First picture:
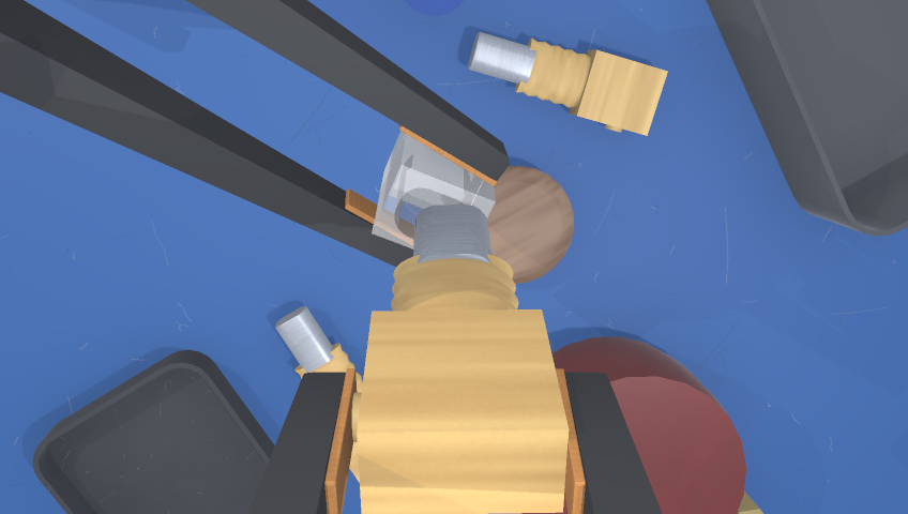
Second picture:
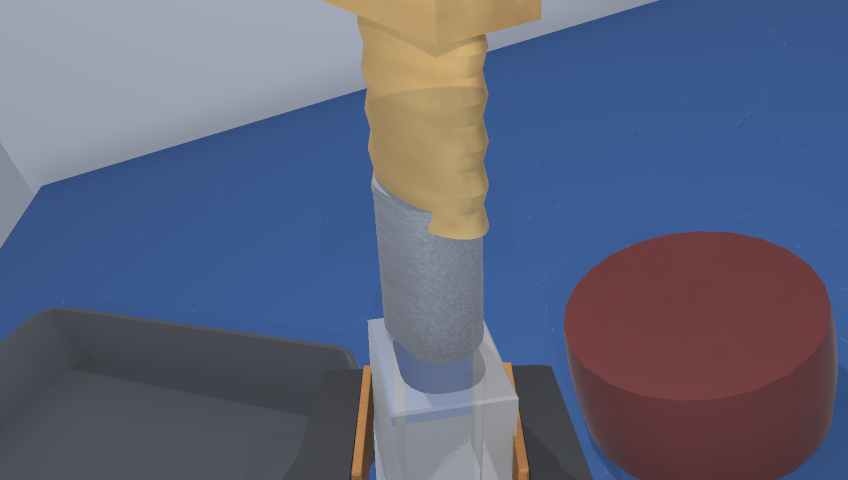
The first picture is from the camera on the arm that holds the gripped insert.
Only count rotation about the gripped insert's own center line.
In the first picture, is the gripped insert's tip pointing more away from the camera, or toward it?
away
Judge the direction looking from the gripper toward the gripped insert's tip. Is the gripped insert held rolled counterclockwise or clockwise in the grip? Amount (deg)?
0°
